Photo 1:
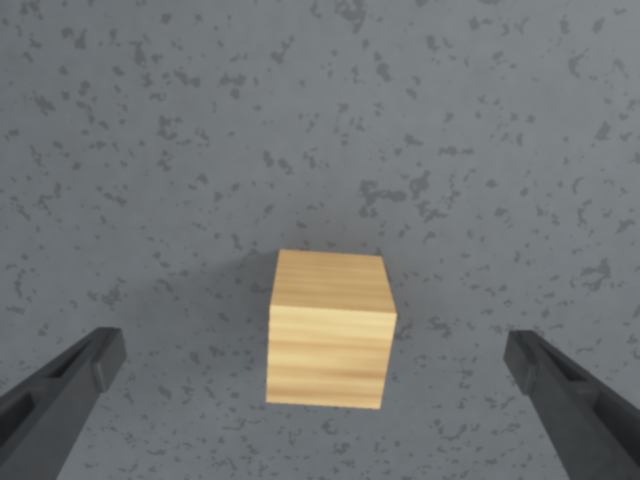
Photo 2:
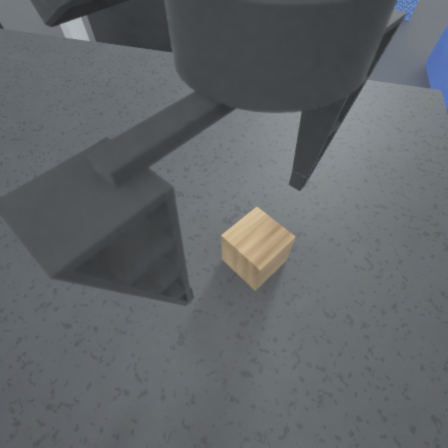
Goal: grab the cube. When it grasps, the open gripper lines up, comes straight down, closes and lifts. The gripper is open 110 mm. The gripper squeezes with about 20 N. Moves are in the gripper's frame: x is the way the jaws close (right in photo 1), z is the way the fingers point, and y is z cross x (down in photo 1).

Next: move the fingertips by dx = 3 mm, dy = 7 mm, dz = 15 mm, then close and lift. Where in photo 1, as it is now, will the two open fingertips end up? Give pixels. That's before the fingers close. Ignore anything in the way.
[155, 331] and [493, 333]

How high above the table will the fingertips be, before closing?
21 mm

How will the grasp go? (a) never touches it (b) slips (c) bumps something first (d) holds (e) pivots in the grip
d

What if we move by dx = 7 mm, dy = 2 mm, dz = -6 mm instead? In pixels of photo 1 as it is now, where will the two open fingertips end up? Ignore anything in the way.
[141, 360] and [535, 362]

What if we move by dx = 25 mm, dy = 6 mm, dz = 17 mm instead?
[223, 323] and [557, 325]

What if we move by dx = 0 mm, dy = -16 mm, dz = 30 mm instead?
[150, 245] and [481, 248]

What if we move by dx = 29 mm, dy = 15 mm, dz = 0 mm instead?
[228, 382] and [591, 384]
